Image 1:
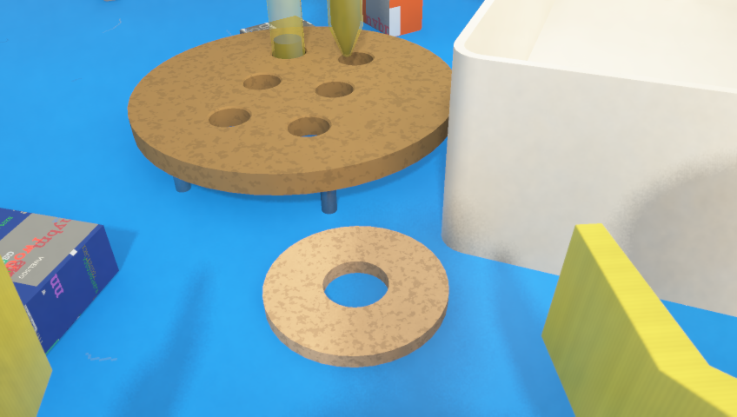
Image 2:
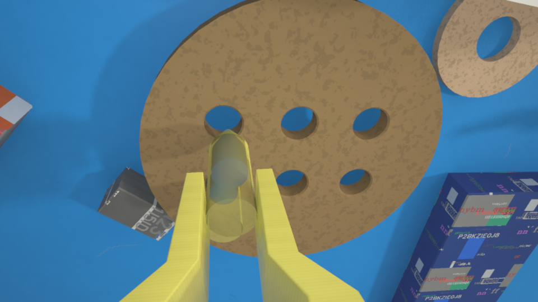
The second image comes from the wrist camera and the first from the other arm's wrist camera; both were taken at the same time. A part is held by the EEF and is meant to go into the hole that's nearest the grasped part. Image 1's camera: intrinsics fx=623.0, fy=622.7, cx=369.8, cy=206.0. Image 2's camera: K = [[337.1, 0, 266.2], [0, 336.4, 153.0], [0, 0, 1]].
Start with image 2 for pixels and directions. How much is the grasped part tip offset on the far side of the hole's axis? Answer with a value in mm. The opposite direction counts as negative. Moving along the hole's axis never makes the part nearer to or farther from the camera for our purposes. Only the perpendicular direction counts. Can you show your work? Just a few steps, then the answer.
Image 2: tip at x=228, y=133, hole at x=223, y=124
Image 1: tip at x=346, y=55, hole at x=355, y=57
Let g be the gap along the axis, d the offset away from image 2's camera, and s the offset to the right in image 2
s ≈ 1.6 mm
In image 2 it looks 3.3 mm out along the axis: 0.46 g + 0.89 d - 0.01 s = 3.3
In image 1 it looks 1.0 mm out along the axis: 0.92 g + 0.1 d - 0.38 s = 1.0
Solving: g = 1.4 mm, d = 3.0 mm
Answer: 3.0
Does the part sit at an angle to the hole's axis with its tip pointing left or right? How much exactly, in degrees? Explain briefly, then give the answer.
Tip at x=228, y=133
30 mm back along its center line: x=230, y=183
If it were straight, that would be at x=230, y=183
The difference has a component of 0.0 px right
At about 3.48 px/mm, that's 0.0 / 3.48 = 0.0 mm
Its rear end leans asin(0.0 / 30) = 0° that way
Answer: 0°
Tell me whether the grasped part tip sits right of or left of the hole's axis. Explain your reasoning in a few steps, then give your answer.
Tip at x=228, y=133, hole at x=223, y=124
Gap along the axis ≈ 1.5 mm
Pushed straight in, it lands at x=228, y=131
Its miss has a component of 4.5 px right
Scale that way ≈ 2.76 px/mm
Offset = 4.5 / 2.76 = 1.6 mm
Answer: Right
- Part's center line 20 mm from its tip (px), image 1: x=344, y=4
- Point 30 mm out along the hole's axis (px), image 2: x=224, y=172
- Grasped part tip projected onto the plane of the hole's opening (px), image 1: x=347, y=58
